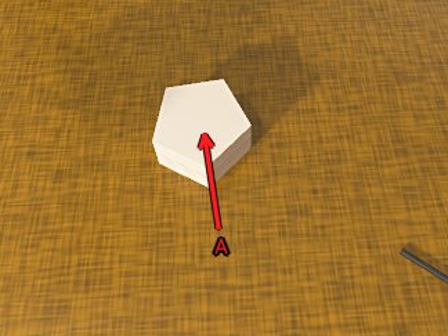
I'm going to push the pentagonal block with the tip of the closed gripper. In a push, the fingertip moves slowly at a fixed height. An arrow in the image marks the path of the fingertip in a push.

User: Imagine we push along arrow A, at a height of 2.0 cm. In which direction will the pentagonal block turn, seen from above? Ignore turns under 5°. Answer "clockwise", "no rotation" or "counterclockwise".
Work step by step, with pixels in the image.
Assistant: The push goes from (218, 227) to (204, 135).
In the image, it goes mostly up.
The center of mass is at (201, 131).
The push's line passes through the center of mass.
Pushing up, through the center of mass, slides it with almost no turn.
Answer: no rotation
